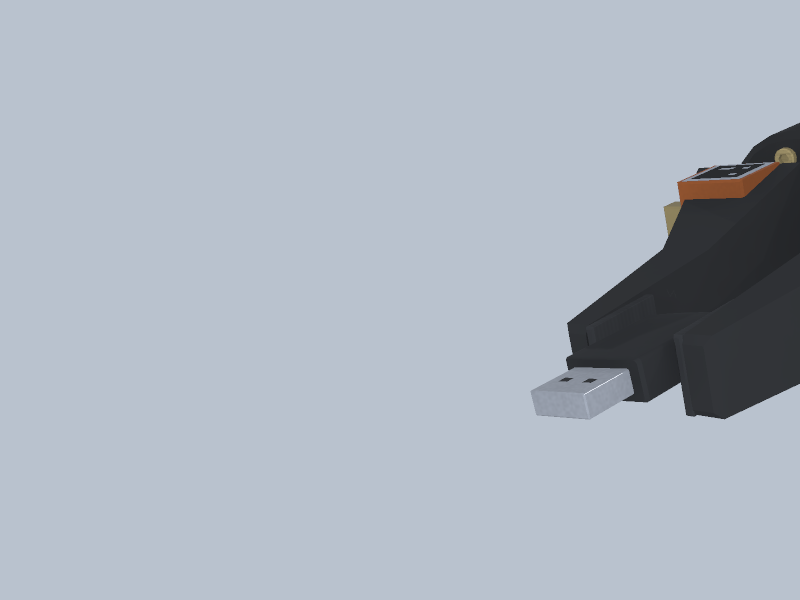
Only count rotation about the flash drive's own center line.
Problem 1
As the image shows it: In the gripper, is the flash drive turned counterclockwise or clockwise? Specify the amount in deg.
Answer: 5° counterclockwise
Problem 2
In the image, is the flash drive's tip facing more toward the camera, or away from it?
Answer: Toward
